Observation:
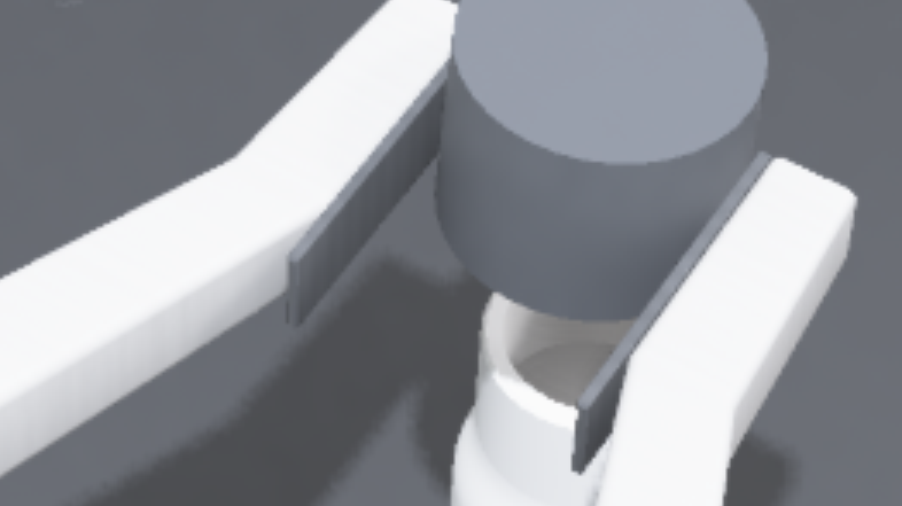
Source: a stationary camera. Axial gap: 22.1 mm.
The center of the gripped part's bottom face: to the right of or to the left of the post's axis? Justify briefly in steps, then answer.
Lower end at (586,206), post at (597,334)
Gap along the axis ≈ 22.1 mm
Pushed straight on, it lands at (573,344)
Its miss has a component of 23.8 px to the left
Scale that way ≈ 9.75 px/mm
Offset = 23.8 / 9.75 = 2.4 mm
Answer: left

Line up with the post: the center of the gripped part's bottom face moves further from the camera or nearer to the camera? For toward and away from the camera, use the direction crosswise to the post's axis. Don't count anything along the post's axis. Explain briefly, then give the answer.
Lower end at (586,206), post at (597,334)
Gap along the axis ≈ 22.1 mm
Pushed straight on, it lands at (573,344)
Its miss has a component of 11.9 px nearer to the camera
Scale that way ≈ 7.71 px/mm
Offset = 11.9 / 7.71 = 1.5 mm
Answer: further

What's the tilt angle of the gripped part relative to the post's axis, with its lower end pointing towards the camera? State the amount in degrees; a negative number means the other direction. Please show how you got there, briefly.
If it were straight, the gripped part would be seen about 40° from end-on
It's seen about 42° from end-on
Its top leans 42 - 40 = 2° further from the camera, so its lower end points nearer to the camera
Answer: 2

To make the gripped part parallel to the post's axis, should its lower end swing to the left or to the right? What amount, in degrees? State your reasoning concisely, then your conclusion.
Lower end at (586,206)
20 mm back along its center line: (606,67)
If it were straight, that would be at (599,72)
The difference has a component of 6.8 px to the right
At about 10.47 px/mm, that's 6.8 / 10.47 = 0.6 mm
Its top leans asin(0.6 / 20) = 2° that way, so its lower end points to the left
Answer: right, 2°
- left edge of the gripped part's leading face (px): (435,186)
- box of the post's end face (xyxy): [486, 247, 709, 425]
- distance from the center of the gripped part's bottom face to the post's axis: 2.9 mm
